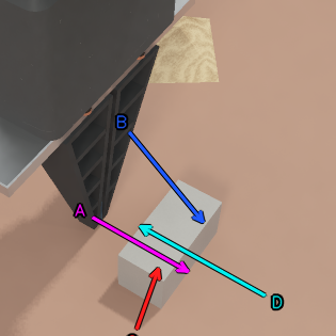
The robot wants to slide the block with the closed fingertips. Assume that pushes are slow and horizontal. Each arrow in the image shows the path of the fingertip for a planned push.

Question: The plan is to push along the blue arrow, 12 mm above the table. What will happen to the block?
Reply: It slides, and turns clockwise by about 40° (seen from above).

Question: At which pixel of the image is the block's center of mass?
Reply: (170, 243)

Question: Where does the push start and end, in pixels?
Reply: From (130, 133) to (202, 221)
